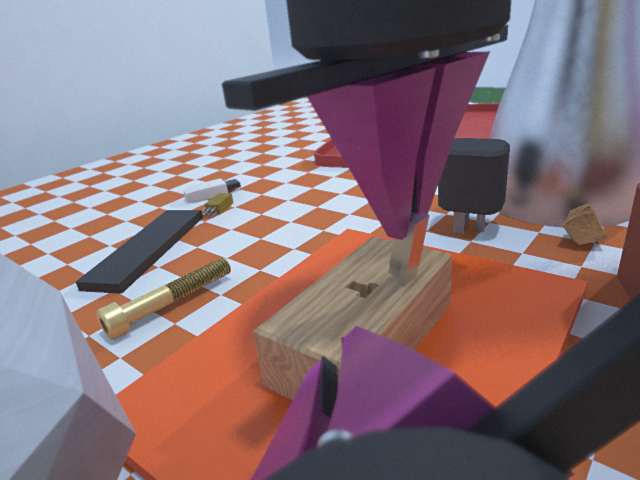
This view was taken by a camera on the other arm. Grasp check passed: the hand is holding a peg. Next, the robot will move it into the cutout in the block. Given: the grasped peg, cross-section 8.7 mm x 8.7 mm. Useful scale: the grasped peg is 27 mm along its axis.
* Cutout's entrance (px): (360, 287)
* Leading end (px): (400, 276)
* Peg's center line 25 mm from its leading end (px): (411, 220)
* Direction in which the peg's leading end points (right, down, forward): [-0.04, 0.82, 0.58]
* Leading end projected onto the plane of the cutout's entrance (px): (400, 278)
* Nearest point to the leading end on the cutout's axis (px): (360, 284)
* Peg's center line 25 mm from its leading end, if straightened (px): (399, 215)
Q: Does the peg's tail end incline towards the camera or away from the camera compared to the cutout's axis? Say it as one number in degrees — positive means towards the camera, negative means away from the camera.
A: 8
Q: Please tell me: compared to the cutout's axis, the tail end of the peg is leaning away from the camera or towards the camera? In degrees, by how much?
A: Towards, 8°
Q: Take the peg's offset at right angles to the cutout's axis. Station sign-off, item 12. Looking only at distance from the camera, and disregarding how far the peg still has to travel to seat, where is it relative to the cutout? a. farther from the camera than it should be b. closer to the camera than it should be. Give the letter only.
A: a
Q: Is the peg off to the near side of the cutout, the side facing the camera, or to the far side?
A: far
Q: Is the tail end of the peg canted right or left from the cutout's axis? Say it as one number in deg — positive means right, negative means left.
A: 9
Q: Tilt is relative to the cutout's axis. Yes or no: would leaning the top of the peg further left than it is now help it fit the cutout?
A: yes
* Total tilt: 12°
